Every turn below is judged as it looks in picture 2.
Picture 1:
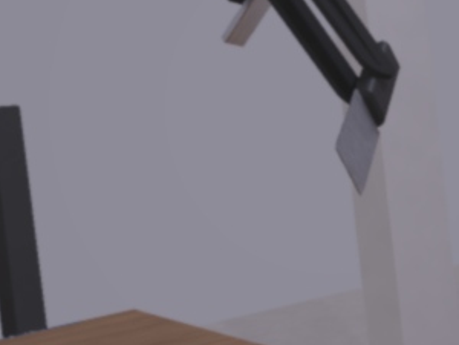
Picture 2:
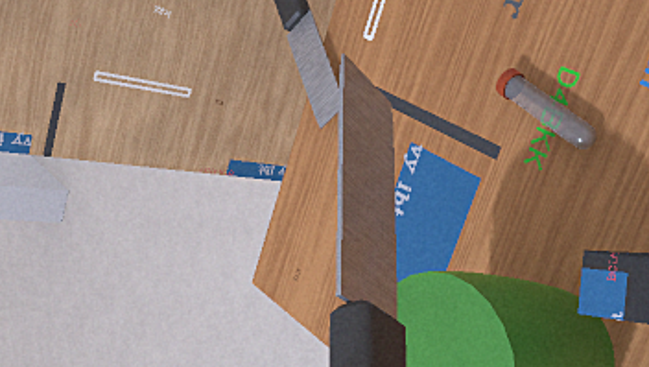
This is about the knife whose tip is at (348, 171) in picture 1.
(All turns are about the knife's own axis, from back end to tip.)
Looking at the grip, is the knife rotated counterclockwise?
yes
